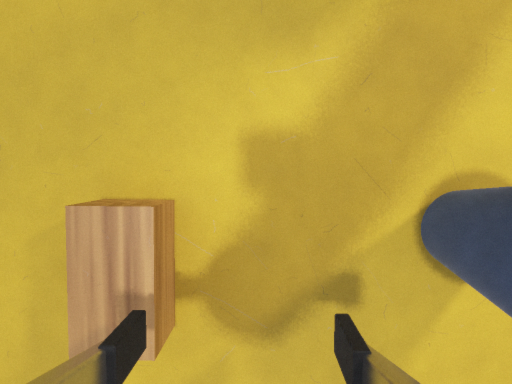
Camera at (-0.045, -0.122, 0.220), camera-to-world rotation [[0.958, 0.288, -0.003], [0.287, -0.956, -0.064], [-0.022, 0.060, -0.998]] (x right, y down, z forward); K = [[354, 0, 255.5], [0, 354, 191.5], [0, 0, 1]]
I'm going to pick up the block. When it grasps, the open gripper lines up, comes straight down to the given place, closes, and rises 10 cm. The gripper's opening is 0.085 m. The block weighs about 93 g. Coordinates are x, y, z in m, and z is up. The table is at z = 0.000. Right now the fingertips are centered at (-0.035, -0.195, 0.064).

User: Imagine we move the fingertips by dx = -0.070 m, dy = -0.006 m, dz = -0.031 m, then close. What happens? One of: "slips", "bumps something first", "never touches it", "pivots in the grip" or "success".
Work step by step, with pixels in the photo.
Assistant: Open fingertips: (39, 275) and (194, 278)
Their height above the table: 0.032 m
Way in: clear.
The fingers overlap it by 0.010 m from their tips.
Width at the pads: 0.044 m
Once gripped, the pads press on it head-on.
Weight: about 93 g
Center of mass: (126, 272), 0.001 m horizontally from the middle of where it's gripped
The pads can hold that.
Answer: success

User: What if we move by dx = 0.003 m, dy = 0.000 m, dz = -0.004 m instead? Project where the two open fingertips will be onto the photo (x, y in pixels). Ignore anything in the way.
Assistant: (156, 327) and (339, 331)

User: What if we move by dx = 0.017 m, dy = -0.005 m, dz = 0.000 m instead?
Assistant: (179, 348) and (366, 352)

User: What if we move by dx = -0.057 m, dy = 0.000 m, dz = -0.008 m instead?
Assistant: (38, 286) and (215, 290)

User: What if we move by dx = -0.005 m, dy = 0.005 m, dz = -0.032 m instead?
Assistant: (159, 292) and (316, 295)

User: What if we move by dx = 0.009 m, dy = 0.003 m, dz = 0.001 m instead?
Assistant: (167, 330) and (356, 334)

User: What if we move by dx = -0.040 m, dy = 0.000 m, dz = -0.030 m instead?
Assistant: (94, 282) and (251, 285)

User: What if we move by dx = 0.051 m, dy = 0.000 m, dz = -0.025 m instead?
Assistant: (255, 336) and (418, 339)
